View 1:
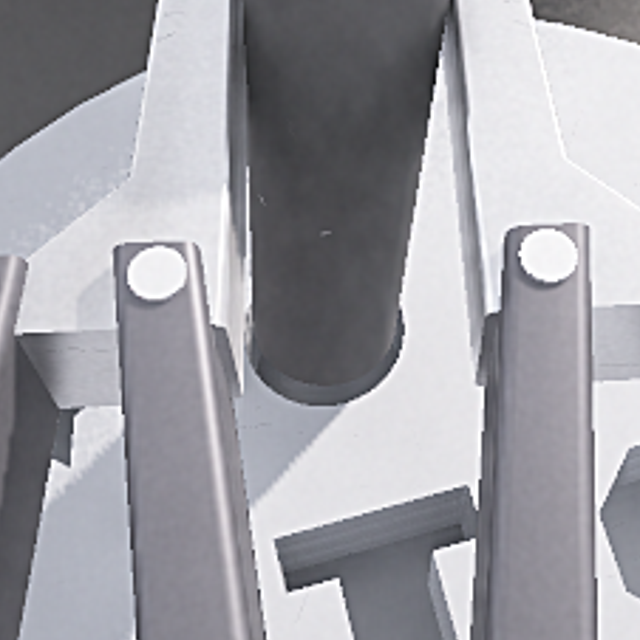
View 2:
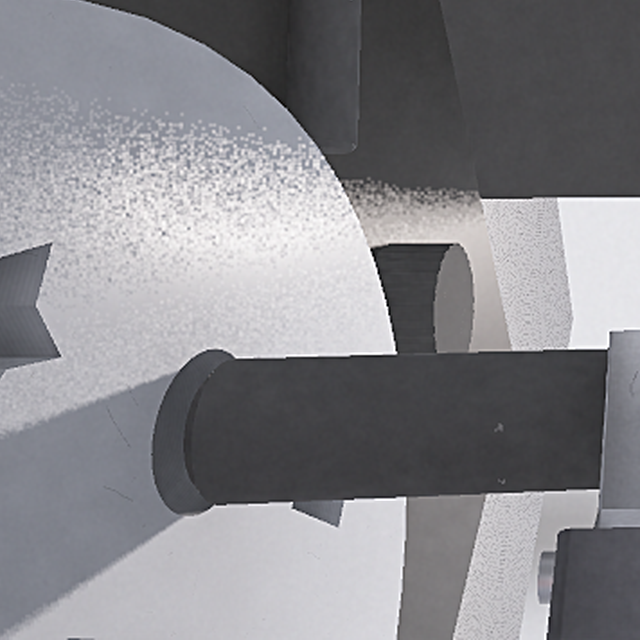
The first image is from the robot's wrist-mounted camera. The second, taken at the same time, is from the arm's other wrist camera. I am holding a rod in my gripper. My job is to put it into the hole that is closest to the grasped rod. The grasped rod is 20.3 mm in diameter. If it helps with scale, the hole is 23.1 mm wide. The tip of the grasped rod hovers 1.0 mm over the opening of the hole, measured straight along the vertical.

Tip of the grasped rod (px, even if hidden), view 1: (324, 325)
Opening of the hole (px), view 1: (324, 328)
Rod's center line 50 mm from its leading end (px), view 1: (338, 117)
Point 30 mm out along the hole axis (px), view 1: (314, 234)
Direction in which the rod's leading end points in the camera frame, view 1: [-0.08, 0.62, 0.78]
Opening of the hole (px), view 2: (206, 430)
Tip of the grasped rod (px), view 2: (214, 430)
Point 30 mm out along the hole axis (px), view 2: (414, 431)
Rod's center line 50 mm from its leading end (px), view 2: (566, 418)
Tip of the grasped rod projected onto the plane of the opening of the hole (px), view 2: (207, 430)
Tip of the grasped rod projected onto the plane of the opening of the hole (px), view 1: (324, 328)
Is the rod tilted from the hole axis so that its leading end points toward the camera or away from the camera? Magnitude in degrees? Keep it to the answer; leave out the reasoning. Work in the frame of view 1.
Toward, 4 deg
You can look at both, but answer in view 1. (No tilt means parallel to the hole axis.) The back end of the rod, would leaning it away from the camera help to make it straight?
No
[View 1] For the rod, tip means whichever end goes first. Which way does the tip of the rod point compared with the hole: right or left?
Left
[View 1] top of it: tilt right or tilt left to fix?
left
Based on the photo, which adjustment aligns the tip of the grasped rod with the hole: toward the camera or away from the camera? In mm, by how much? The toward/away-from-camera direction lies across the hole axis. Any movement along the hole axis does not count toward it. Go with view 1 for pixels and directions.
0.0 mm
